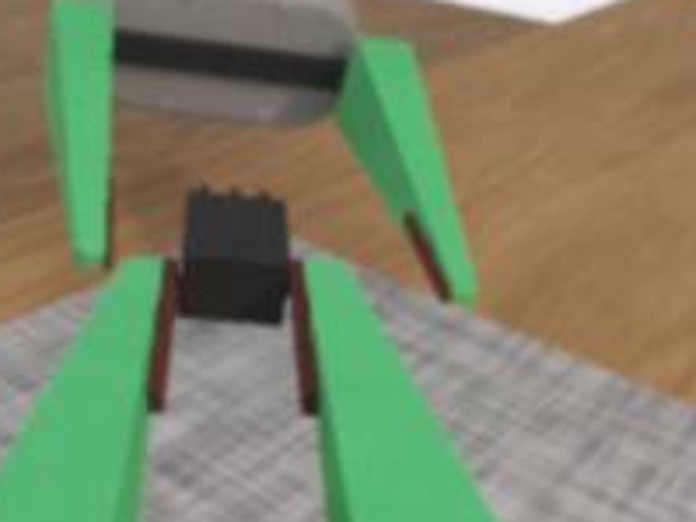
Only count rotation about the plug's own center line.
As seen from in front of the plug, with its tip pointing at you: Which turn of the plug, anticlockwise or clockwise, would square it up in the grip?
Clockwise
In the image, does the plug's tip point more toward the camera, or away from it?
Away
